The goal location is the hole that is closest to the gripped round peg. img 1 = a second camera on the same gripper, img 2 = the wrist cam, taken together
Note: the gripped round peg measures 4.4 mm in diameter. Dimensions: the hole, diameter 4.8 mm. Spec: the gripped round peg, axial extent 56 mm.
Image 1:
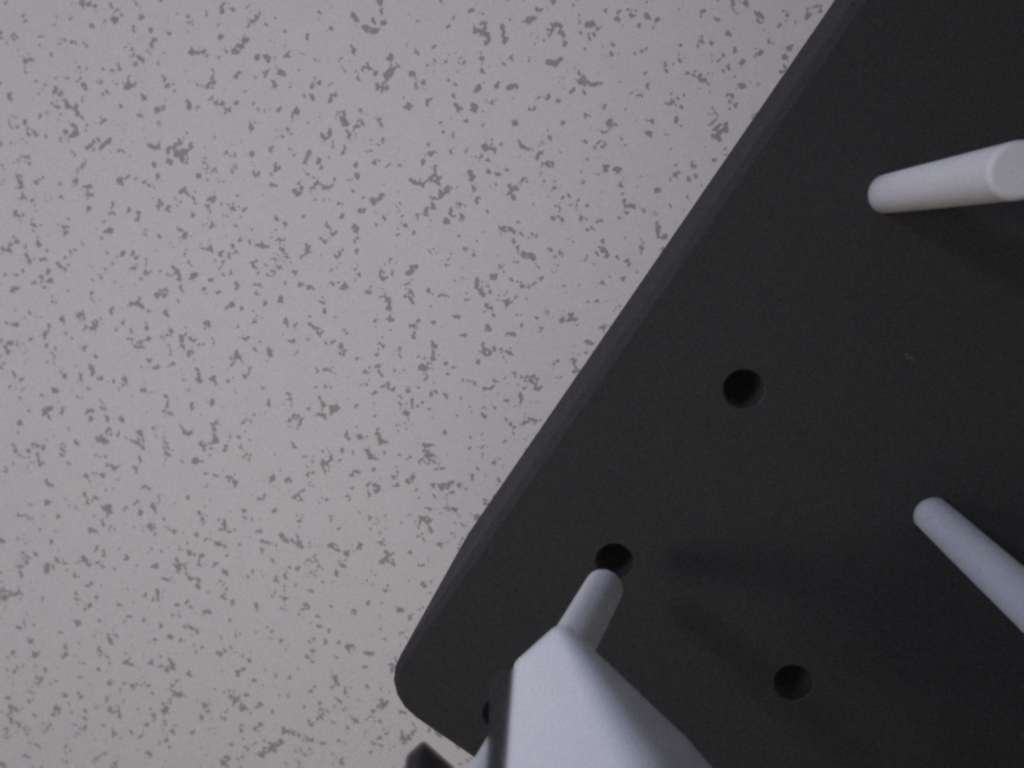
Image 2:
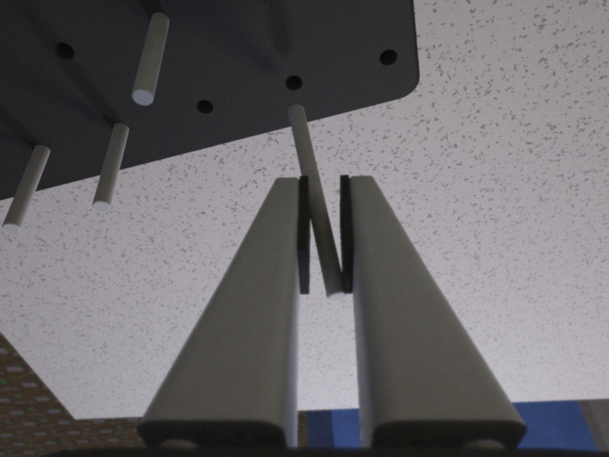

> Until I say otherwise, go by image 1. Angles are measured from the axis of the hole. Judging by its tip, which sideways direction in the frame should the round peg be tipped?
Left
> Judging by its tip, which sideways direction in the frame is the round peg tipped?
Right
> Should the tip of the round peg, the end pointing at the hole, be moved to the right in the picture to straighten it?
No
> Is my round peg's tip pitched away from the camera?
Yes.
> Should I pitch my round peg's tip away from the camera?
No.
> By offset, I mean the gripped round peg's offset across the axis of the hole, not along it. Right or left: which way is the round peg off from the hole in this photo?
It's off to the left.
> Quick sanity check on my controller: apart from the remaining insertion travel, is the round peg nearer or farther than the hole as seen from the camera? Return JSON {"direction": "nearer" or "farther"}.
{"direction": "nearer"}
